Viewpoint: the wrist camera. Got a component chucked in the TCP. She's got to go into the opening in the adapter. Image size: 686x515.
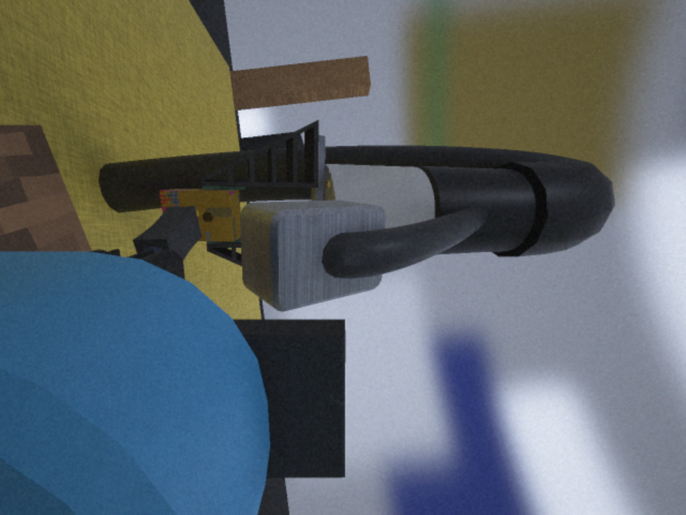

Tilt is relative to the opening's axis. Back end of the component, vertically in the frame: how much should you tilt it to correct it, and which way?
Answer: 16°, up

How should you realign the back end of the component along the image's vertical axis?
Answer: Tilt it up

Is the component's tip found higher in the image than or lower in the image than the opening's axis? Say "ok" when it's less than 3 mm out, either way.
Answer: Higher

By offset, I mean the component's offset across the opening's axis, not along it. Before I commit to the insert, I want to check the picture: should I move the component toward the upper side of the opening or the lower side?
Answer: Move it toward the lower side in the picture.

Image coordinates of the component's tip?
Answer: [193, 212]

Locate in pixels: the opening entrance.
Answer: [207, 217]

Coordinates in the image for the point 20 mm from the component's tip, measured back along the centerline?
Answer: [177, 231]

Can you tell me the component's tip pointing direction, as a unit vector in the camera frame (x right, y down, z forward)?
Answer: [-0.06, -0.50, 0.87]

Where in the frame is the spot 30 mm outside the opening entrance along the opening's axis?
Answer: [179, 226]

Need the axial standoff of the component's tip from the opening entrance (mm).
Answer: 15.8

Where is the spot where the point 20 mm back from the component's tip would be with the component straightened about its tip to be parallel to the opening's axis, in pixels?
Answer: [172, 218]

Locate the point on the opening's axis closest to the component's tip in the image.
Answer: [194, 221]

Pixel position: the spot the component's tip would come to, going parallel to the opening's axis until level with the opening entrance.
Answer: [206, 209]
